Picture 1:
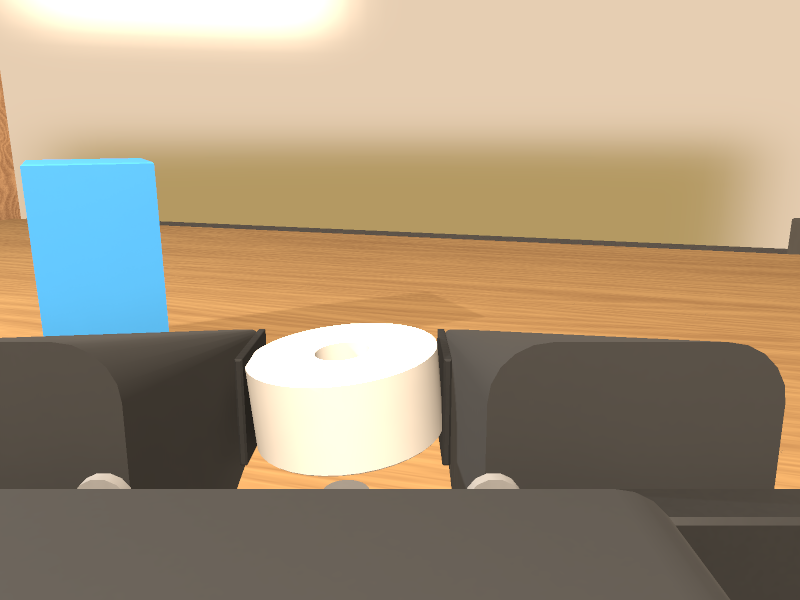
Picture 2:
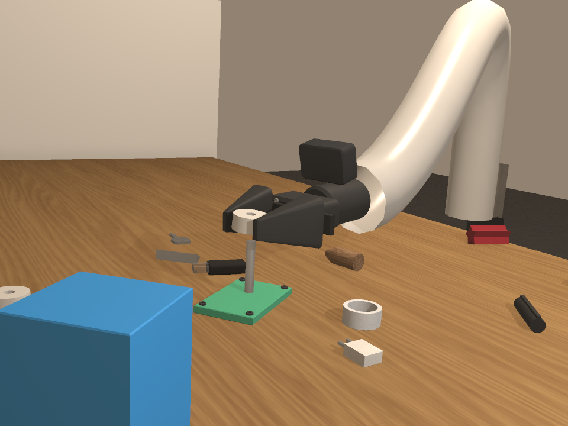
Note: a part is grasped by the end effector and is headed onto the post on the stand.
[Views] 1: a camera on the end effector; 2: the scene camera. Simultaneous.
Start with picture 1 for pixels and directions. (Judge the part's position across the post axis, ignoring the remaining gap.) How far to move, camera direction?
1.9 mm toward the camera.

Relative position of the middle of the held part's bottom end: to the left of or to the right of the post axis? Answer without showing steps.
Right

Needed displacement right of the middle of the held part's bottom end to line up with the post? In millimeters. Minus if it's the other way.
-1.1

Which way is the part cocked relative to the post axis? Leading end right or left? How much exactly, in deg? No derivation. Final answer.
5 deg right

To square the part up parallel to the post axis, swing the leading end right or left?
Left
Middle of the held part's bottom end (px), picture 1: (351, 430)
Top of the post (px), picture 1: (346, 491)
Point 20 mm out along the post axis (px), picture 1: (343, 381)
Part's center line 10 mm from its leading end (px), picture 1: (344, 374)
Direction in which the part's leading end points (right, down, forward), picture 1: [0.09, 0.96, 0.25]
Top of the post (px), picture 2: (251, 240)
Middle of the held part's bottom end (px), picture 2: (249, 229)
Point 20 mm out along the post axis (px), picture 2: (252, 218)
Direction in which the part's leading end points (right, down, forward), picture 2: [-0.12, 0.96, 0.26]
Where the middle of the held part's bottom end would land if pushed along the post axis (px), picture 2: (248, 241)
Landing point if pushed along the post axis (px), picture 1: (352, 485)
